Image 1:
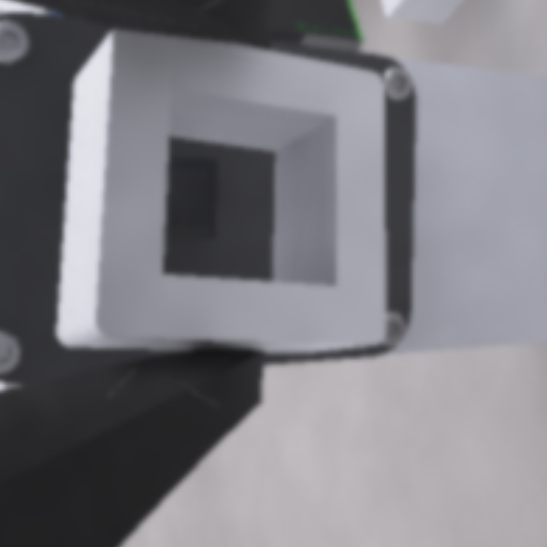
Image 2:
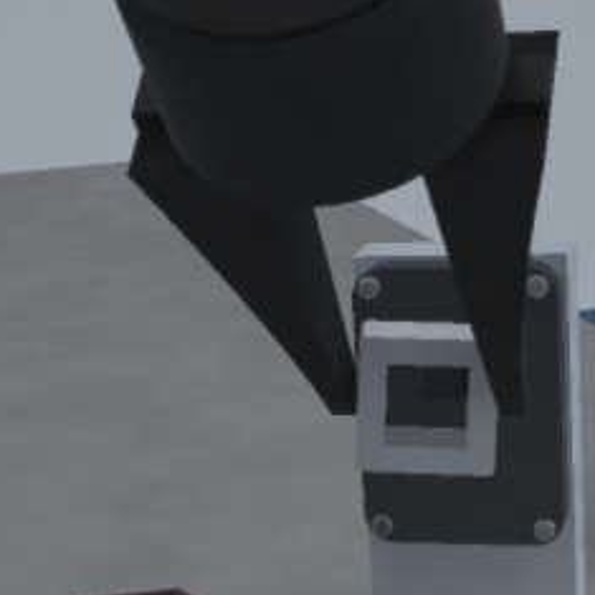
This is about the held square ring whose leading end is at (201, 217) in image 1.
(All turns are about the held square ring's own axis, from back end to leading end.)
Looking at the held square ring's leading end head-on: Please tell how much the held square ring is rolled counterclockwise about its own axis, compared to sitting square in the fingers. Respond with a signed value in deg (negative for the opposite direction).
5
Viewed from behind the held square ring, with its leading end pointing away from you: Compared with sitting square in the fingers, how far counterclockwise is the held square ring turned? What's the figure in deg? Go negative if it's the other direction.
-5
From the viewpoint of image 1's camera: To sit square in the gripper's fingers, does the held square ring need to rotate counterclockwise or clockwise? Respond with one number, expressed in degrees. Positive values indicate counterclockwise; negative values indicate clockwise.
5
